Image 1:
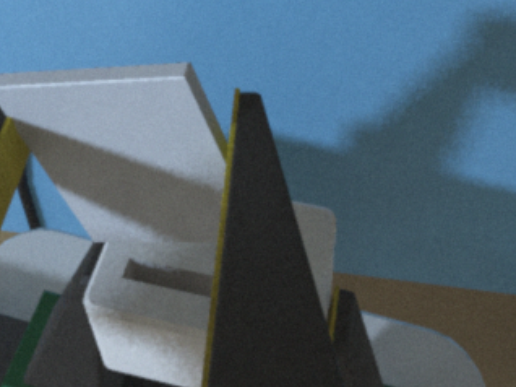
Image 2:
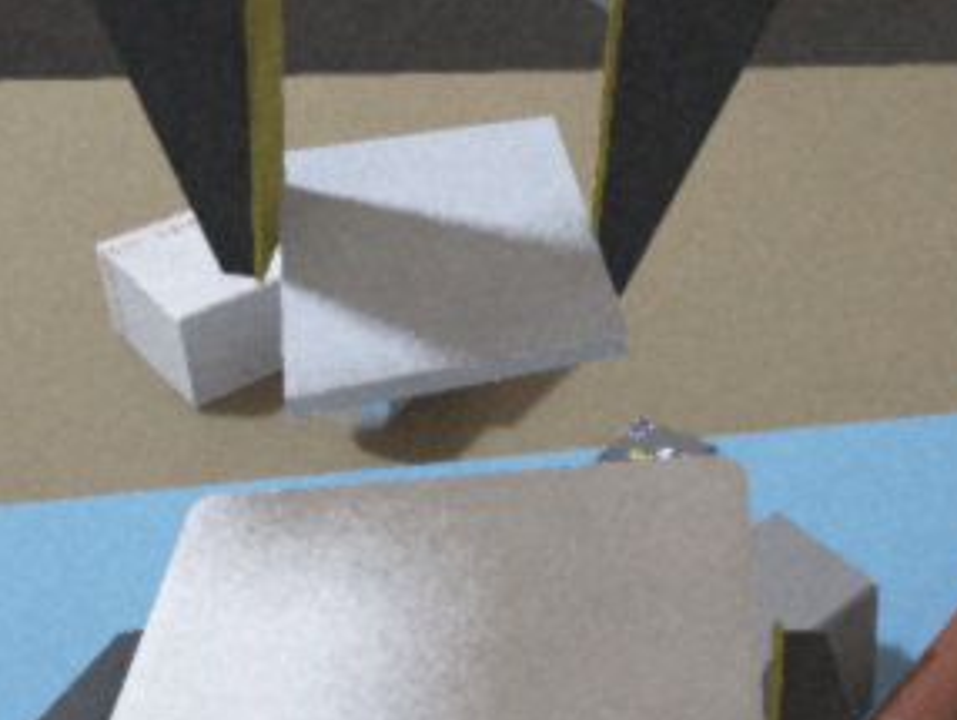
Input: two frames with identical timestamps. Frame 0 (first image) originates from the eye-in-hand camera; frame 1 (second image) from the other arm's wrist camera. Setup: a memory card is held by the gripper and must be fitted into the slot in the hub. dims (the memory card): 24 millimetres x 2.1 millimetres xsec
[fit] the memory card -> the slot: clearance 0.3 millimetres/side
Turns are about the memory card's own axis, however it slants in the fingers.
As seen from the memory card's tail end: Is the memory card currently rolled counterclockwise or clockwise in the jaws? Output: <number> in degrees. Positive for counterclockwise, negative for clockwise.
-7
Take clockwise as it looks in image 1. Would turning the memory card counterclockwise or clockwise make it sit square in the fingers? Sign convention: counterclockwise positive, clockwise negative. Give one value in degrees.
7
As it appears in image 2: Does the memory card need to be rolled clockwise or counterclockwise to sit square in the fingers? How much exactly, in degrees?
7° clockwise
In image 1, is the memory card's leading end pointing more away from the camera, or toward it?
Away
